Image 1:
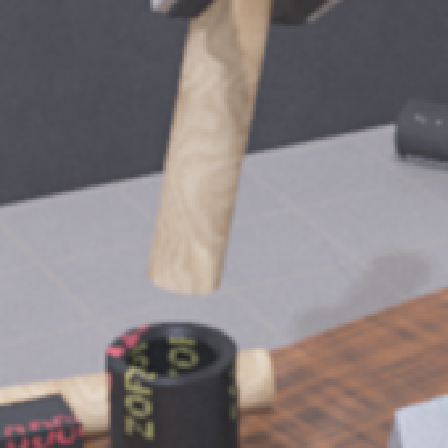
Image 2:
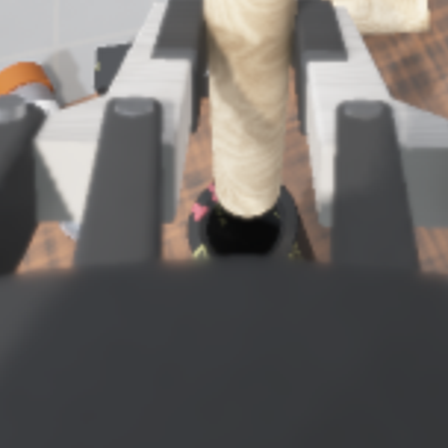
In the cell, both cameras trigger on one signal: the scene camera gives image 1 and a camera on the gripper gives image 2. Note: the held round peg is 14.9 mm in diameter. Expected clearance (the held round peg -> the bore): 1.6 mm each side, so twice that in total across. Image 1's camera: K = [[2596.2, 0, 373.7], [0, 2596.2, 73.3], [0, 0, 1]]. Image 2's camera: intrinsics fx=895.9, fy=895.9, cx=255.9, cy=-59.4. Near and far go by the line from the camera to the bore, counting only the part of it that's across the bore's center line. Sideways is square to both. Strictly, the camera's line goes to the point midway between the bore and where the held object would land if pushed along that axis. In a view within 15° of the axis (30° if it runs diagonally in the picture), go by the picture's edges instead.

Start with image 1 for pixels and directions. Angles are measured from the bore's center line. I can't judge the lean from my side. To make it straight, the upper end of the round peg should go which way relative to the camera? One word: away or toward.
toward

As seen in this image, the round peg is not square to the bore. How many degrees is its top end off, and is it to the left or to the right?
10.9 degrees, to the right

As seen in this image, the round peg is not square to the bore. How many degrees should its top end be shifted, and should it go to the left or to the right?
10.9 degrees, to the left

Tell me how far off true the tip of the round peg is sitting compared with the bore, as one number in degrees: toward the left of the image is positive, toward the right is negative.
10.9°

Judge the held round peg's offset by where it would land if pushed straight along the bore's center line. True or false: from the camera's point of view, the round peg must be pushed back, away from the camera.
False

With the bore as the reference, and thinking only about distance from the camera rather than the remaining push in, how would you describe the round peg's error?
Further from the camera than the target

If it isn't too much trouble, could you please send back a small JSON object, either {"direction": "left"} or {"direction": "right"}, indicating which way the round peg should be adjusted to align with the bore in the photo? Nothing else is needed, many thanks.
{"direction": "left"}

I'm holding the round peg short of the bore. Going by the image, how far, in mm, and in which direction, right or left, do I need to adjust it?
3 mm, left

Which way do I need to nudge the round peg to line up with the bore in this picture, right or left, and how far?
Left, 3 mm
